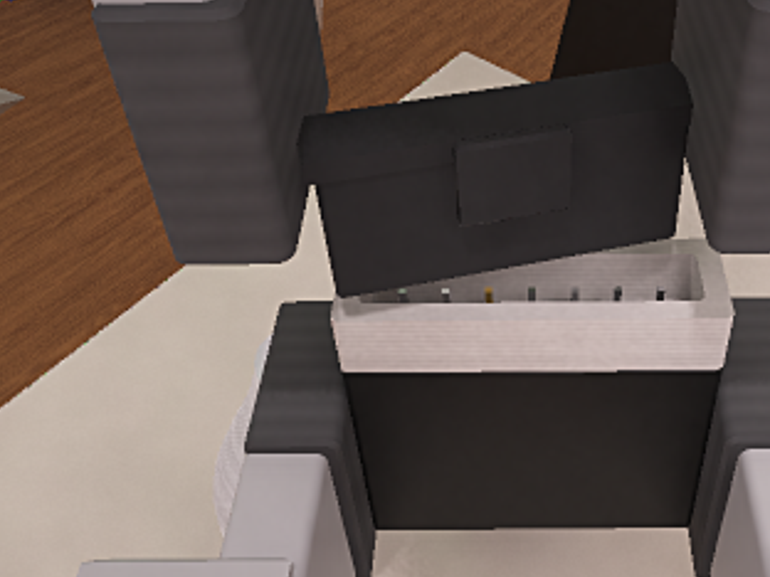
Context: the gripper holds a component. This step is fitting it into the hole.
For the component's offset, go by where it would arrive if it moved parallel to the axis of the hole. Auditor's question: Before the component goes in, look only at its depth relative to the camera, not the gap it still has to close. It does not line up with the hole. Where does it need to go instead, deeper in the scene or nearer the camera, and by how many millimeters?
Nearer the camera, 0.9 mm

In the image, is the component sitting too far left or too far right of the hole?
Left

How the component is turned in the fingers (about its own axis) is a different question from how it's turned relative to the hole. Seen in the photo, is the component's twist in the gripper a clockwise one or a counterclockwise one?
It's a counterclockwise twist.

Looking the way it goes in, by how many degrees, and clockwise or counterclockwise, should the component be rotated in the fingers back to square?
It should be rotated 14° clockwise back to square.

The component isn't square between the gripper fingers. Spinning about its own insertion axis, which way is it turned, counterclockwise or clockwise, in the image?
counterclockwise

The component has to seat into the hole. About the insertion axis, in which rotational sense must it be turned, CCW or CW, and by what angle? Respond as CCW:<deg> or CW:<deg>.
CW:15
